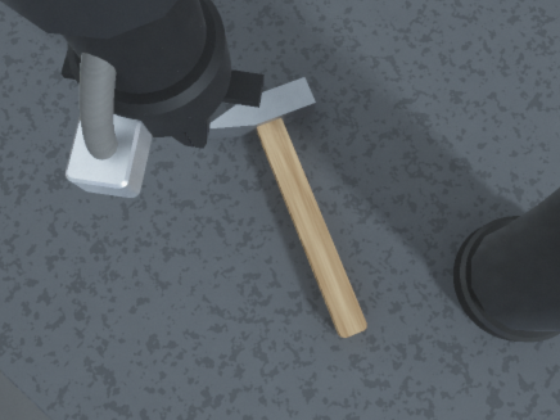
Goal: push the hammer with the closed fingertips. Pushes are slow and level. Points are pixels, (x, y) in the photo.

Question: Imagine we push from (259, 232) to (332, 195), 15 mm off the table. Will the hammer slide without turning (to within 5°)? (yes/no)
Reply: no
